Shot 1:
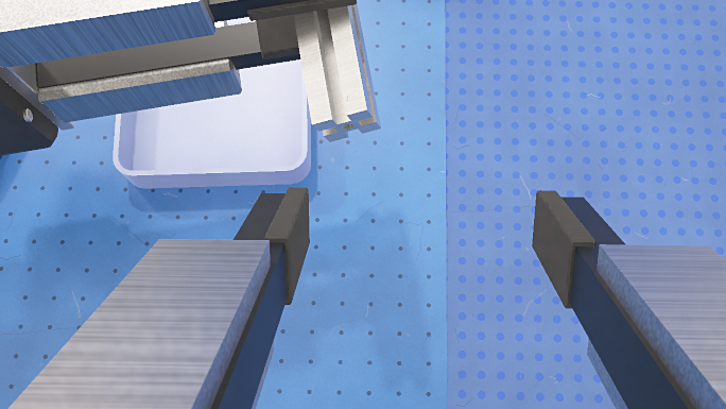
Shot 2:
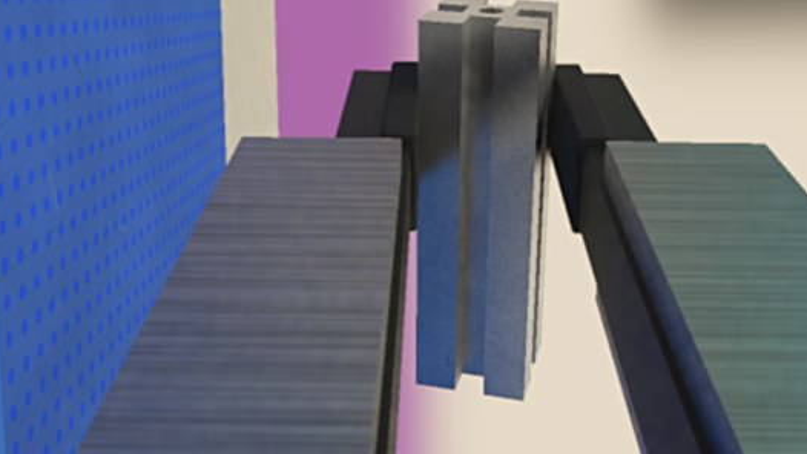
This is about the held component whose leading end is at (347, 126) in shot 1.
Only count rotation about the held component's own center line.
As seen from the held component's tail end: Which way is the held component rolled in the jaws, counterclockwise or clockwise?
clockwise

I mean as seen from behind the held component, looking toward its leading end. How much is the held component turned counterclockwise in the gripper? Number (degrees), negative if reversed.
-14

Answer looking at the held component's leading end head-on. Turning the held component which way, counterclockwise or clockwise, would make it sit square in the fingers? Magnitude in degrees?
clockwise, 14°

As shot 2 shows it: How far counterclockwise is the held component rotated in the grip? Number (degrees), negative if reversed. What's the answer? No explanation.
-14
